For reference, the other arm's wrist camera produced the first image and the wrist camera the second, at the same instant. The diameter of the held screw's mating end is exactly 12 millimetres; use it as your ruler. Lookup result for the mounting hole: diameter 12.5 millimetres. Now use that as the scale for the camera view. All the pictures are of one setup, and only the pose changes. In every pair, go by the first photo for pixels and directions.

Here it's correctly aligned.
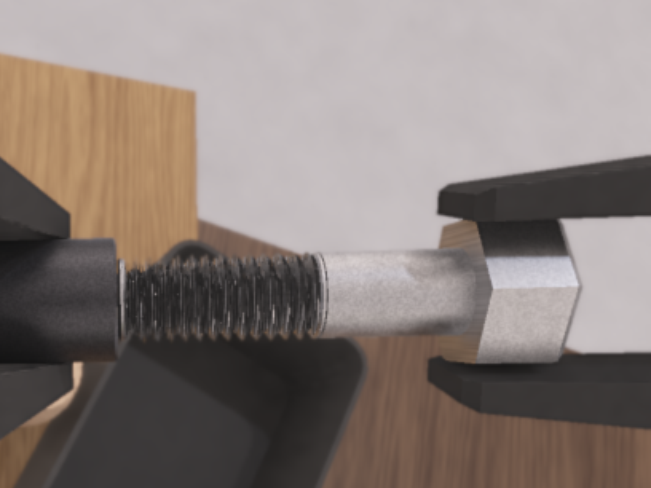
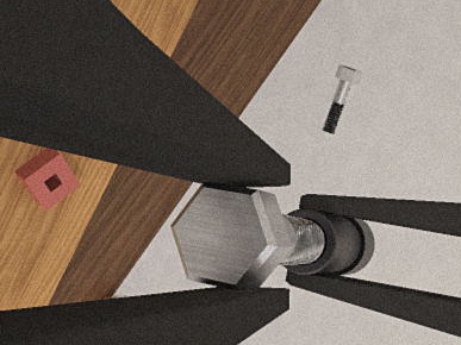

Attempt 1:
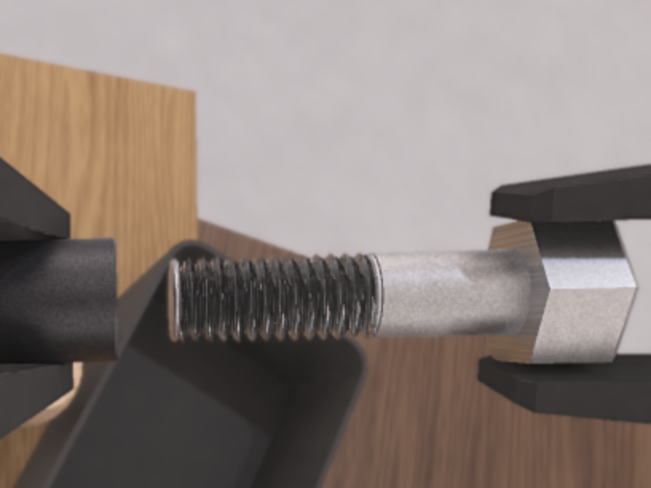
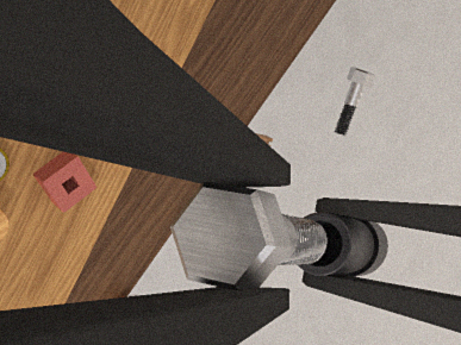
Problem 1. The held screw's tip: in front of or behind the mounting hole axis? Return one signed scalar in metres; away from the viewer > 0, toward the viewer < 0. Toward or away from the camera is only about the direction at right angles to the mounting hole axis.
0.002
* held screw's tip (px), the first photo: (170, 300)
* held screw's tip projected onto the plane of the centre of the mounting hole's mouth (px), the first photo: (116, 301)

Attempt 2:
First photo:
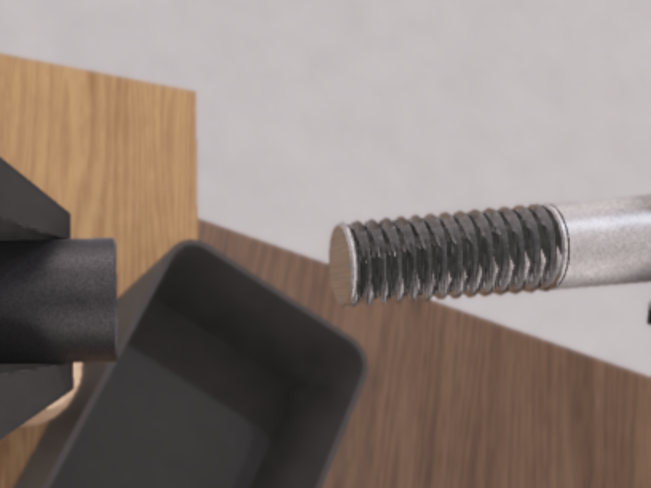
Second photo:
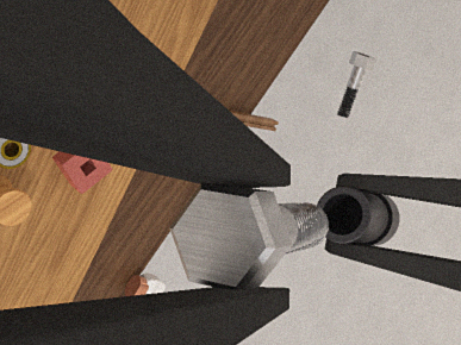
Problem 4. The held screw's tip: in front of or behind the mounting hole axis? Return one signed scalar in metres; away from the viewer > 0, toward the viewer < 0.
0.002
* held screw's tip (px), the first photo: (339, 265)
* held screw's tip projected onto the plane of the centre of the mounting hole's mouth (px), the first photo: (116, 271)

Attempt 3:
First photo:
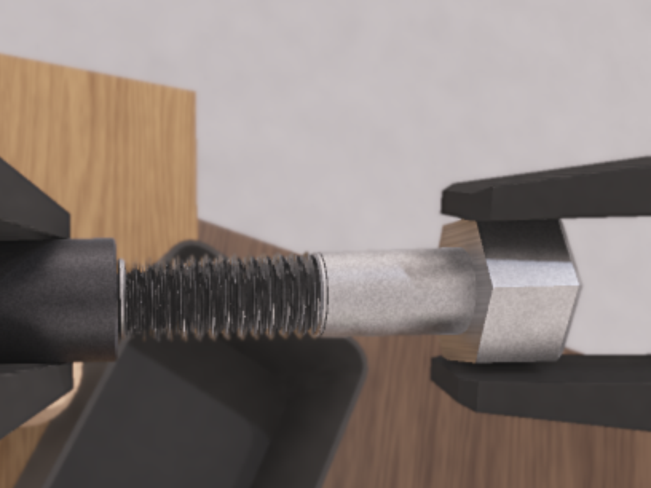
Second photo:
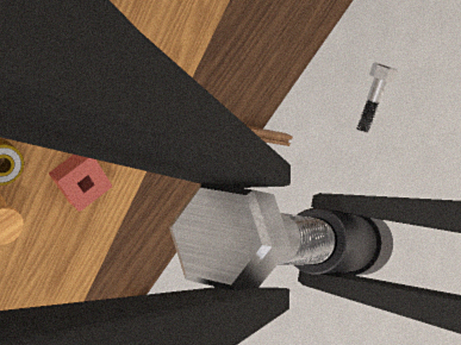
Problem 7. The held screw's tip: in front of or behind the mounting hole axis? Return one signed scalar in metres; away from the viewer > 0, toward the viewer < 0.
0.000
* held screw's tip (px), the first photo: (118, 299)
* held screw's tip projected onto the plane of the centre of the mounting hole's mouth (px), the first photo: (116, 299)
